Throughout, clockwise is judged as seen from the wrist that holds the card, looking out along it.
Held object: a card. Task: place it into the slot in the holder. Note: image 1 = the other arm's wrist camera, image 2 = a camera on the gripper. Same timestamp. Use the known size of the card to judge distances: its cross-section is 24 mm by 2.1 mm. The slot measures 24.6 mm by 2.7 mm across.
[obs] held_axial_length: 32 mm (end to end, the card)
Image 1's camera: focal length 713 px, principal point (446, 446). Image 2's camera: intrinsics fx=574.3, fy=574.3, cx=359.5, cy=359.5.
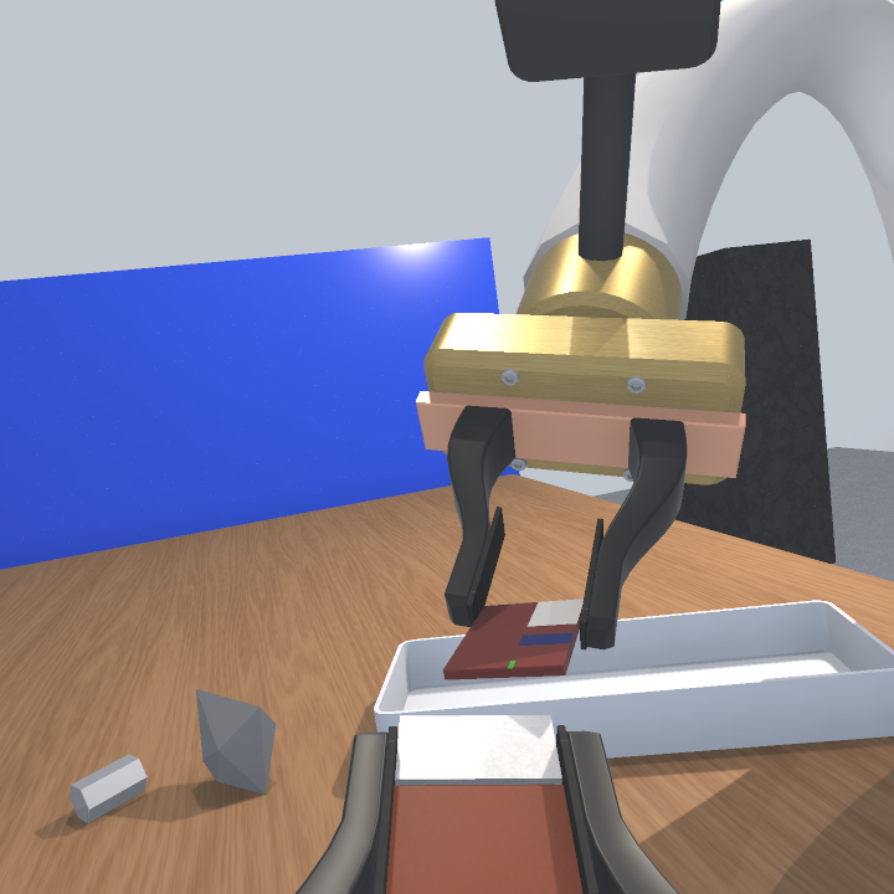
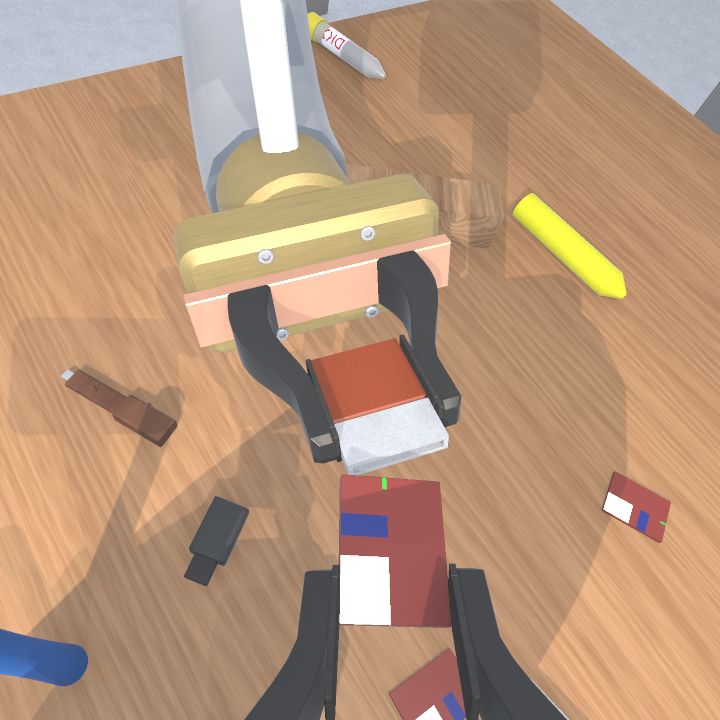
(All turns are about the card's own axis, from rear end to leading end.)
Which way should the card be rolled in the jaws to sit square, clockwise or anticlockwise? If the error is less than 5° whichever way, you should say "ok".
anticlockwise
